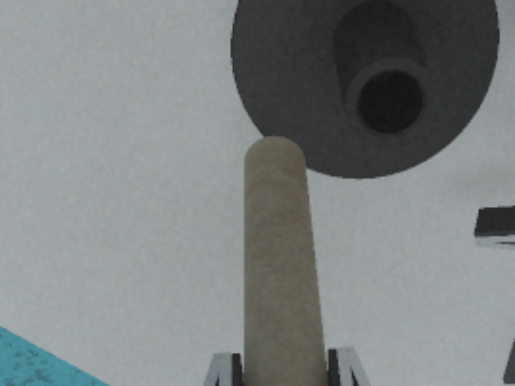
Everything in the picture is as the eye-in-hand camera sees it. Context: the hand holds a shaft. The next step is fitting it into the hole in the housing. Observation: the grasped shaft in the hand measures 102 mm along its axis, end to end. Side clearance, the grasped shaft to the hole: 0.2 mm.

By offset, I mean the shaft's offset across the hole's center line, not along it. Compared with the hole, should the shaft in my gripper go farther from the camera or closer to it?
It should go closer to the camera.

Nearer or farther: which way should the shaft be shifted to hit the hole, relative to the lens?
Nearer

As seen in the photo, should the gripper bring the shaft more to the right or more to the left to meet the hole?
It should bring it more to the right.

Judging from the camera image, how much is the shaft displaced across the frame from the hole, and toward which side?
34.5 mm toward the left

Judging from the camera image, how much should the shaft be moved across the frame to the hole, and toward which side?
34.5 mm toward the right
